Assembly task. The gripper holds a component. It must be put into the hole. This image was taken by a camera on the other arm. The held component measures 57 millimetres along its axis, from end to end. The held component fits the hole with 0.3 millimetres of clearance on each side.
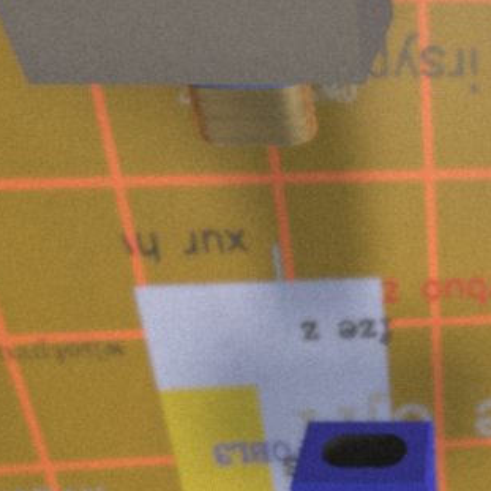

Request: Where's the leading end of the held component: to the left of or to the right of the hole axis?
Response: left

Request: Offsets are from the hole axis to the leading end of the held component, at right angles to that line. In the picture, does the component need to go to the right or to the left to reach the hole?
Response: It needs to go to the right.

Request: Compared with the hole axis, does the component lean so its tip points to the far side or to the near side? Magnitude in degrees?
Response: 0 degrees

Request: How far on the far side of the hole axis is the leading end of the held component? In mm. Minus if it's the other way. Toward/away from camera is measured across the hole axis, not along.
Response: 3

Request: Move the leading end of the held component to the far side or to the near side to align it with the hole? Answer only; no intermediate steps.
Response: near side

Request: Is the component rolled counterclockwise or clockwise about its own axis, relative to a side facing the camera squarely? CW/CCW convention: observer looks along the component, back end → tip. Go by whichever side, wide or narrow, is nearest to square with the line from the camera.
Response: clockwise

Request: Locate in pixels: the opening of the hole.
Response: (364, 450)

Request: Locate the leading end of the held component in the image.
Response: (260, 136)

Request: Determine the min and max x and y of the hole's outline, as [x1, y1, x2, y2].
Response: [321, 433, 407, 467]

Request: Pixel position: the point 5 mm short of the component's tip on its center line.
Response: (242, 57)

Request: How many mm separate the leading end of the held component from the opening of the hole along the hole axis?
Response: 30 mm

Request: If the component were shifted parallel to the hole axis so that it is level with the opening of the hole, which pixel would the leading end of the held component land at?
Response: (326, 433)
